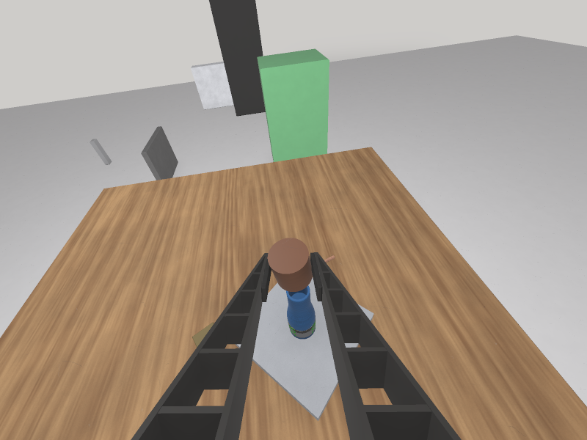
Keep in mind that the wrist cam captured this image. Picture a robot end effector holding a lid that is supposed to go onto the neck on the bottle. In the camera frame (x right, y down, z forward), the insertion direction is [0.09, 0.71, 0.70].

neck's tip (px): [298, 290]
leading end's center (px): [294, 274]
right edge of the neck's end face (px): [309, 288]
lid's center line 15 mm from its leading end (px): [290, 263]
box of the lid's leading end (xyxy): [276, 258, 312, 292]
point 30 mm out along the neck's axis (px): [295, 268]
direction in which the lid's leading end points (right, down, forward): [0.17, 0.63, 0.76]
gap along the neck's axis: 35.7 mm
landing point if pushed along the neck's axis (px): [297, 300]
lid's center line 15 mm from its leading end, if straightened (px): [292, 260]
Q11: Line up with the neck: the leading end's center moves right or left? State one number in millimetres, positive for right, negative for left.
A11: 1.2
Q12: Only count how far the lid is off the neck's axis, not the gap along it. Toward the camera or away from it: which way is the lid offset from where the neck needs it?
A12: Toward
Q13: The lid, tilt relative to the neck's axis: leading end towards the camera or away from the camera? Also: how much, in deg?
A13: 5 degrees away
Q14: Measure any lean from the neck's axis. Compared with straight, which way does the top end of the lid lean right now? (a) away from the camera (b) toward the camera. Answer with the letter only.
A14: b
